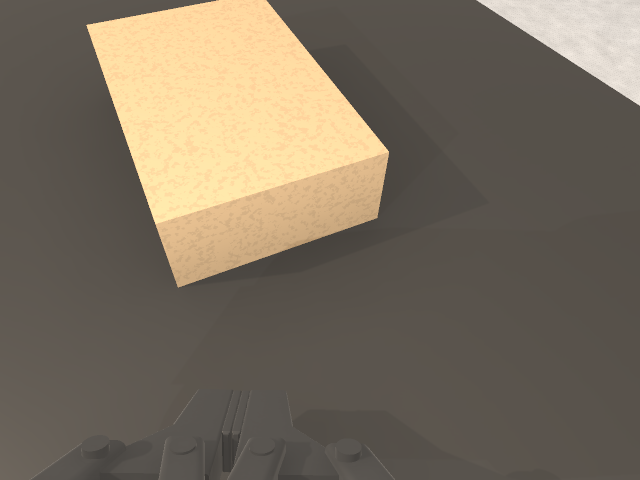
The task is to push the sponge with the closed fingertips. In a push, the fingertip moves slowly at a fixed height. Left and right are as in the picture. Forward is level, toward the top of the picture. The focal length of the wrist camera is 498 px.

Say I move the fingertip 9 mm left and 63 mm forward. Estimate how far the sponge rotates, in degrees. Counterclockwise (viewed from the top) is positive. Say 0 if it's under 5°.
0

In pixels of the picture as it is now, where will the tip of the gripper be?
(232, 201)

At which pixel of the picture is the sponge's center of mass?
(225, 117)

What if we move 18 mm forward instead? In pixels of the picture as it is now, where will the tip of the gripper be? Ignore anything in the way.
(249, 336)

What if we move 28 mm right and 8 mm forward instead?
(365, 376)

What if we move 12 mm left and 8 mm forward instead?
(195, 372)

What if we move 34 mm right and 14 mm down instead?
(385, 431)
